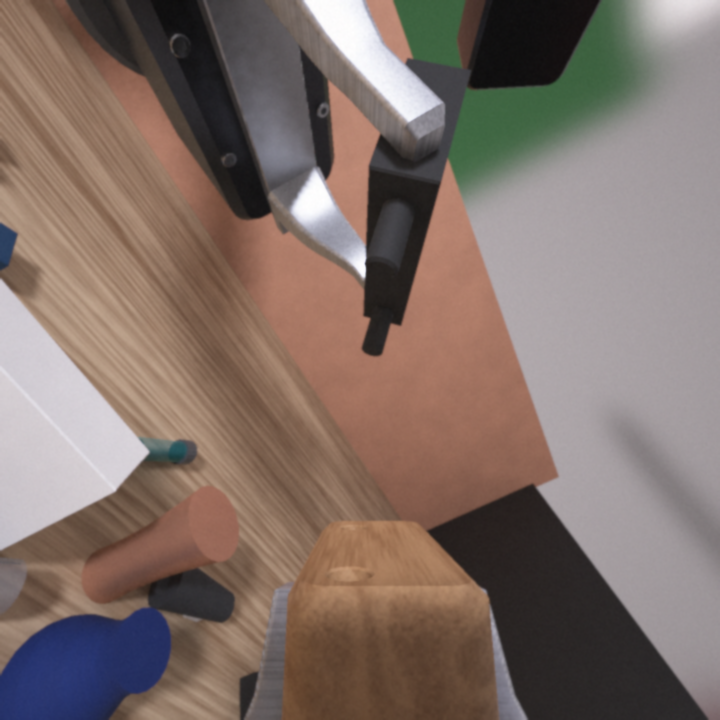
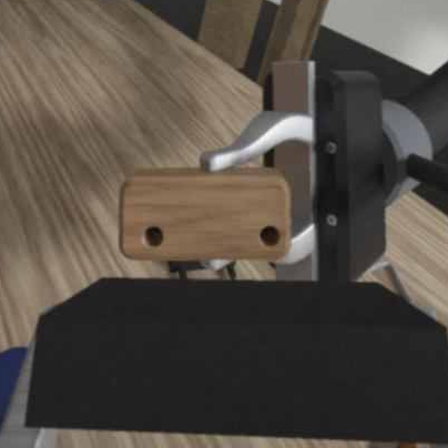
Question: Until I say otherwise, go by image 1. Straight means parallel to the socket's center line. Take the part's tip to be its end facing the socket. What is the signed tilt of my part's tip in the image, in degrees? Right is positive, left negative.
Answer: -16°
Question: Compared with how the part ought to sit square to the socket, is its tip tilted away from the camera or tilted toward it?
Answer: Toward it
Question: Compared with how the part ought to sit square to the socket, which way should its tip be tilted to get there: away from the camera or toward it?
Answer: Away from the camera
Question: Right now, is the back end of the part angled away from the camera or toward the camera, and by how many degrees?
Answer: Away from the camera, 4 degrees
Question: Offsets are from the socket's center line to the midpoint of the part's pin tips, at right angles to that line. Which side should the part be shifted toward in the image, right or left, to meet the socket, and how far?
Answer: Left, 5.1 mm
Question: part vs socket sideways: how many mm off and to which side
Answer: 5.1 mm, right
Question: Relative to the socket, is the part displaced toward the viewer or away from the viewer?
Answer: Toward the viewer
